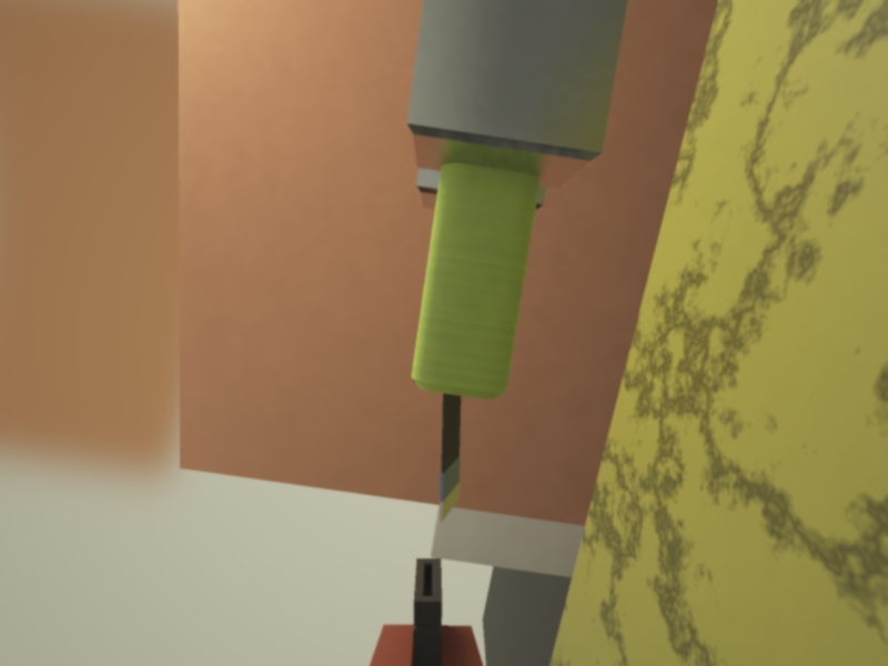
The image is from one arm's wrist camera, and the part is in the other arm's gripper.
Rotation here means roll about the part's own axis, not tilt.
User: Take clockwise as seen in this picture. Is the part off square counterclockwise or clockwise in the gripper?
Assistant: clockwise
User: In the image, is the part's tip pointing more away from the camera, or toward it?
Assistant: away
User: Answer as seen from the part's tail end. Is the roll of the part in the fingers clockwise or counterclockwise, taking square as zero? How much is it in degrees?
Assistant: clockwise, 21 degrees
